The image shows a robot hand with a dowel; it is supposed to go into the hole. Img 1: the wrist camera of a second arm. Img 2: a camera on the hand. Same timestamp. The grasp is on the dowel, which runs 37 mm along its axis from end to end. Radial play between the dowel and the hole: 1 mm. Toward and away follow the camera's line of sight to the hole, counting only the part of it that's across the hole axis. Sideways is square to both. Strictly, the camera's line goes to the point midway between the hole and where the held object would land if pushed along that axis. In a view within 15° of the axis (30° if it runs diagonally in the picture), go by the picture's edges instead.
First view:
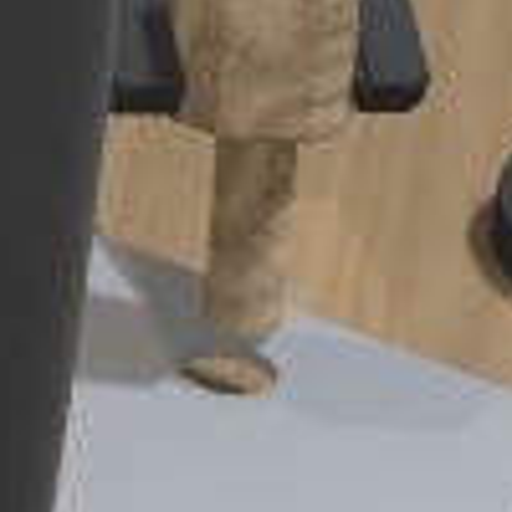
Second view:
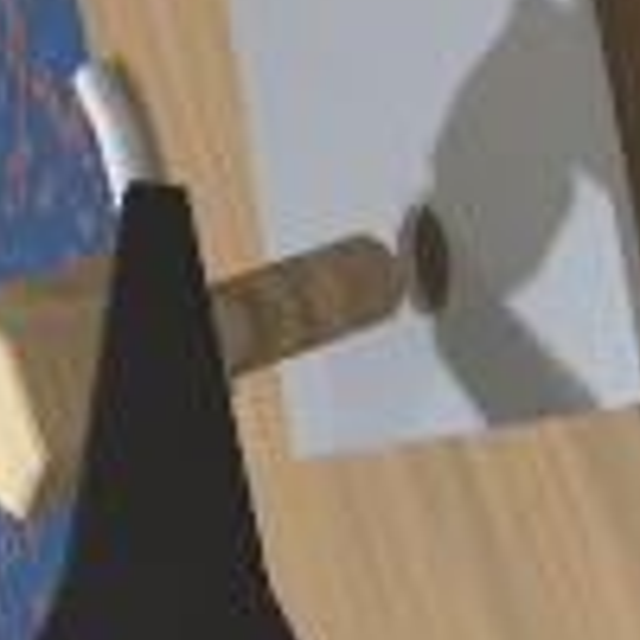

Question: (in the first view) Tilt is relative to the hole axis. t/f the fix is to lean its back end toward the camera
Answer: true
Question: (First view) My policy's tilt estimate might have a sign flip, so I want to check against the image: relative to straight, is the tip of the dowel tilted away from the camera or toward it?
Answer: The tip is tilted toward the camera.
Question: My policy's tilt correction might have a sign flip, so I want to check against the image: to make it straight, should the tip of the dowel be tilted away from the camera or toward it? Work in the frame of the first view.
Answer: The tip should be tilted away from the camera.
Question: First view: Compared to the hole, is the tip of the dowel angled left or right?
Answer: Right.
